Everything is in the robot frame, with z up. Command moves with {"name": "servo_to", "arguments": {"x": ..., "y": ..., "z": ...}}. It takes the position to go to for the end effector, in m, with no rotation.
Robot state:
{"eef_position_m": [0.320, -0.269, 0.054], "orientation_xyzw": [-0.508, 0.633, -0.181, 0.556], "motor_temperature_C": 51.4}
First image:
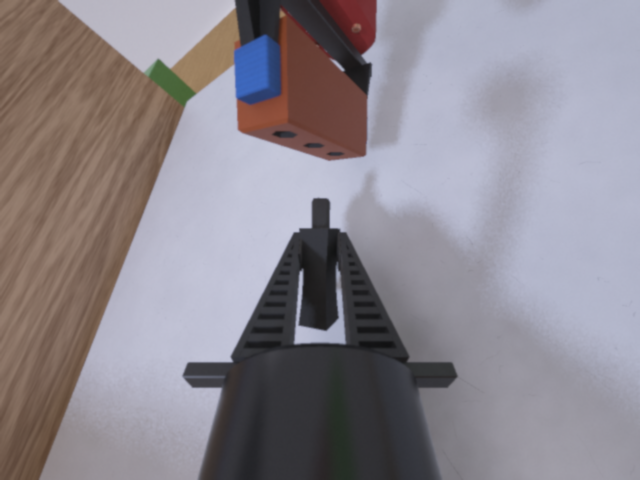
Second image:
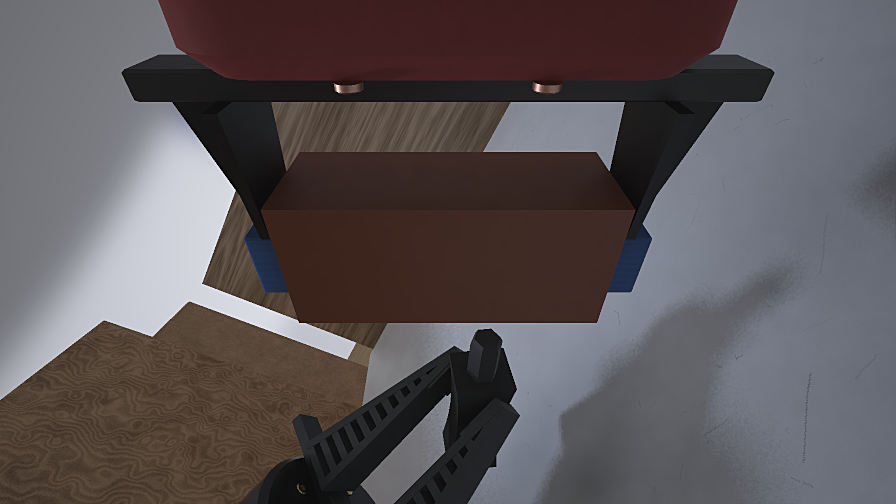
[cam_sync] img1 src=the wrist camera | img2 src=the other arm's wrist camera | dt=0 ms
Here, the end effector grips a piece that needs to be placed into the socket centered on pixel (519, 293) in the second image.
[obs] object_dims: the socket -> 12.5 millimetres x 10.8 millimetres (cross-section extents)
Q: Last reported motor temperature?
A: 51.4 C

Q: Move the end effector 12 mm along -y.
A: {"name": "servo_to", "arguments": {"x": 0.320, "y": -0.281, "z": 0.054}}
